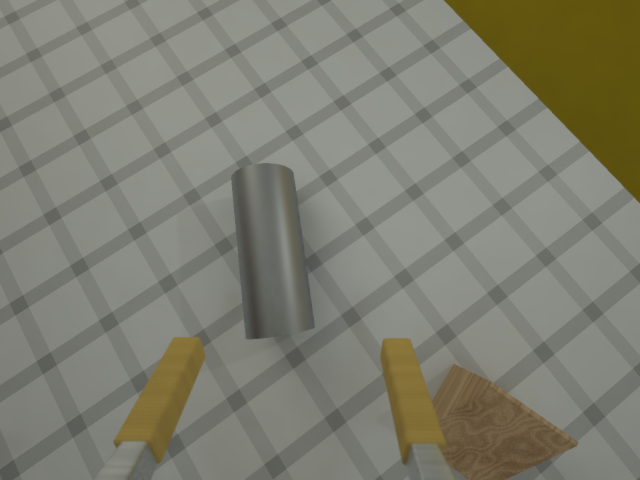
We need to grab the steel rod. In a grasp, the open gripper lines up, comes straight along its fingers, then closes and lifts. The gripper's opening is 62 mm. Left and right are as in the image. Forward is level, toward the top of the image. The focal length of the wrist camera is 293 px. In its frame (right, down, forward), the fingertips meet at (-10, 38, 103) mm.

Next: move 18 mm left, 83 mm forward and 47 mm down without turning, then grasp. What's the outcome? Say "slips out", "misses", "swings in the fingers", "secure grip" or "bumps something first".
slips out
